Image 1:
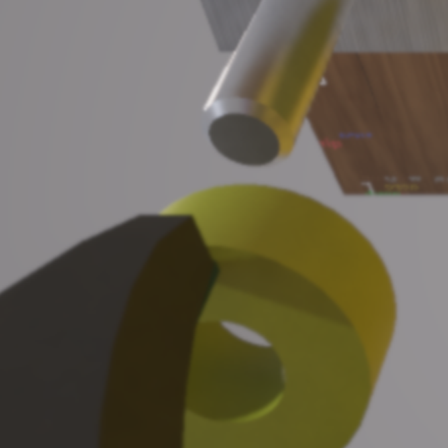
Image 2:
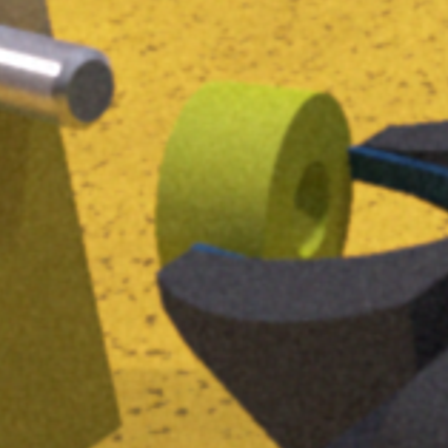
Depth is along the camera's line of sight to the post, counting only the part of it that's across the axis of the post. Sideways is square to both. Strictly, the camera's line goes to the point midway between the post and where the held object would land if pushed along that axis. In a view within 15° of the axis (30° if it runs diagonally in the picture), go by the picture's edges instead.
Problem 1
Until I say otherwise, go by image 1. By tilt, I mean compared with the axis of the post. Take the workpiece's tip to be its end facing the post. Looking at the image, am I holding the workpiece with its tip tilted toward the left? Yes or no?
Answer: No
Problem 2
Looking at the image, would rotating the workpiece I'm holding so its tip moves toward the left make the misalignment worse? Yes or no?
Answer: No
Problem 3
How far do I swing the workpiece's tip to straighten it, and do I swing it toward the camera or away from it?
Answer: 17°, toward the camera
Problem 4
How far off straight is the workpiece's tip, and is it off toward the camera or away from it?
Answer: 17°, away from the camera
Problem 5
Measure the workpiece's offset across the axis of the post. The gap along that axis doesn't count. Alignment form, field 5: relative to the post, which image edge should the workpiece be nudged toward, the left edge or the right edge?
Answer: Left edge
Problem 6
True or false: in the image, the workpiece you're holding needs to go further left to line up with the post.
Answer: True
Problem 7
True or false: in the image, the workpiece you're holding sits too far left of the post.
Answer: False
